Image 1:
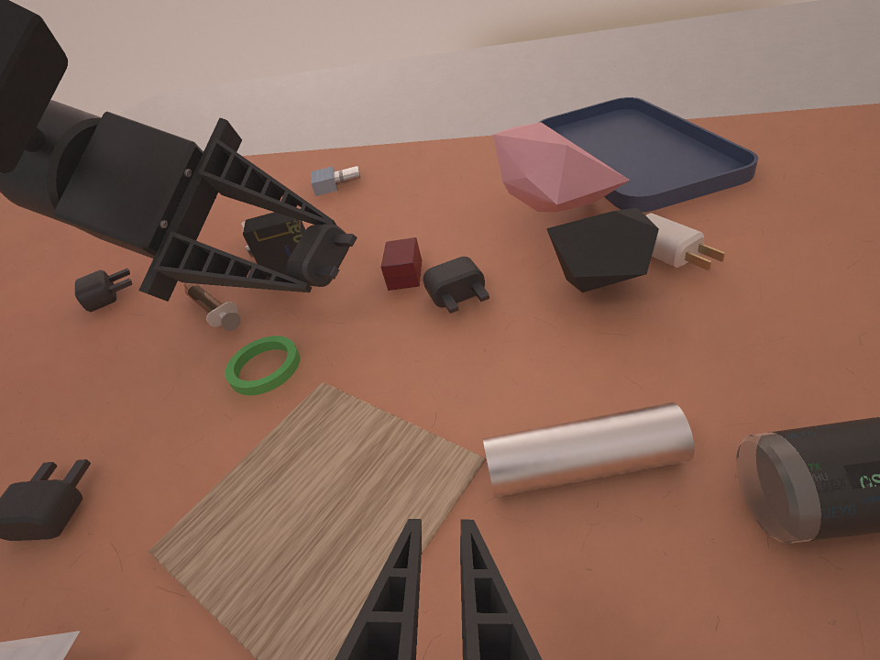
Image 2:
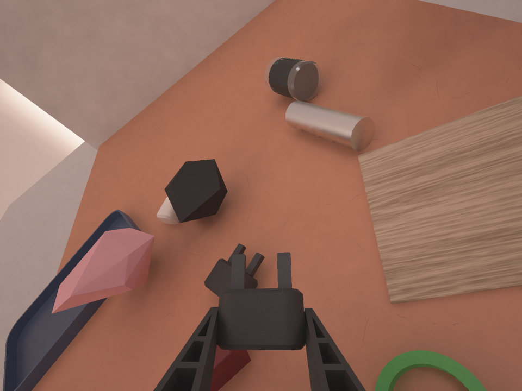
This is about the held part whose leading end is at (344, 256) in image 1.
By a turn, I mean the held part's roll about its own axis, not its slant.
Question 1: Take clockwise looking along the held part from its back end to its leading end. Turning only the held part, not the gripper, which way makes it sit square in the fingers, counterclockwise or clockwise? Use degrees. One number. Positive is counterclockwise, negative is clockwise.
-7.3
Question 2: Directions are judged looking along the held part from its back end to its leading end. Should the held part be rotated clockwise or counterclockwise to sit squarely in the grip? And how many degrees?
7.3 degrees clockwise
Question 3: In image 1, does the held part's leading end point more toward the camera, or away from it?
toward
